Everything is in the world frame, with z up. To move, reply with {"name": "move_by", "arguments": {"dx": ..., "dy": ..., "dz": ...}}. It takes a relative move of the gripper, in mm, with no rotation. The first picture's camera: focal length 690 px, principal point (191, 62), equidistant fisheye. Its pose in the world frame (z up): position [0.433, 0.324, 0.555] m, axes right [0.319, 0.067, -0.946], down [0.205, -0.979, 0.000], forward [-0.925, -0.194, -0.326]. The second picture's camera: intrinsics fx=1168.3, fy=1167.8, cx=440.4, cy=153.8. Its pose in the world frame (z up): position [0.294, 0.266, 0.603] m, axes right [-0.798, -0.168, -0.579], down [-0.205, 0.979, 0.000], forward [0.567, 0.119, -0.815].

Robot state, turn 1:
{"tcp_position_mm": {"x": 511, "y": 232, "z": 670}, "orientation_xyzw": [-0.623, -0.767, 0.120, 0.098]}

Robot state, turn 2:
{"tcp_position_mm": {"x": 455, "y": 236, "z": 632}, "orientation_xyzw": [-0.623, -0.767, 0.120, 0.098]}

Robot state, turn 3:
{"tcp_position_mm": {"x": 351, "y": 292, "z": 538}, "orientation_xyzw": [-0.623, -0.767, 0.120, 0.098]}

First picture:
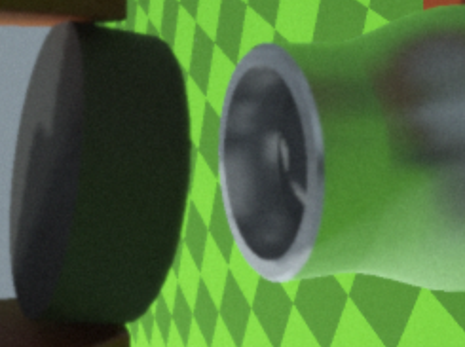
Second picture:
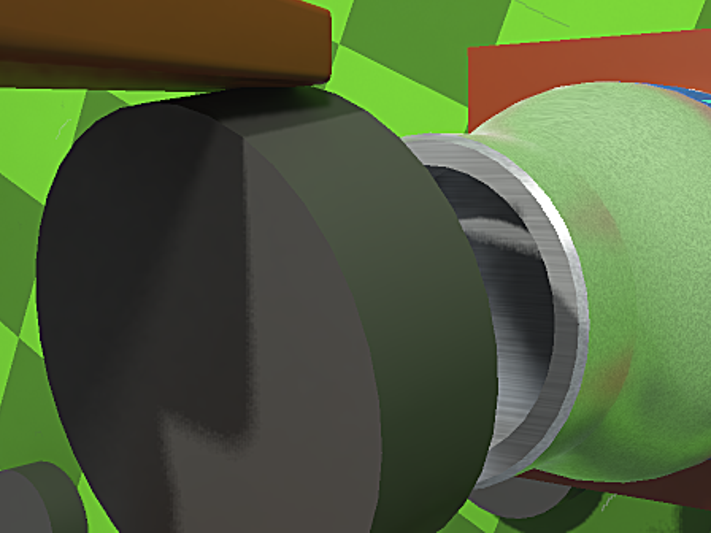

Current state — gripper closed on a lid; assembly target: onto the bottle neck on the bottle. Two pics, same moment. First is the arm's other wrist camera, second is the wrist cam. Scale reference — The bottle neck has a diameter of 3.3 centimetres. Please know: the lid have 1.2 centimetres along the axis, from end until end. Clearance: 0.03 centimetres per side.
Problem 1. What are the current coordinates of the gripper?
{"x": 351, "y": 292, "z": 538}
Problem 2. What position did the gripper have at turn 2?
{"x": 455, "y": 236, "z": 632}
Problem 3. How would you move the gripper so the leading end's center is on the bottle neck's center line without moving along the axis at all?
{"name": "move_by", "arguments": {"dx": 1, "dy": 2, "dz": 0}}
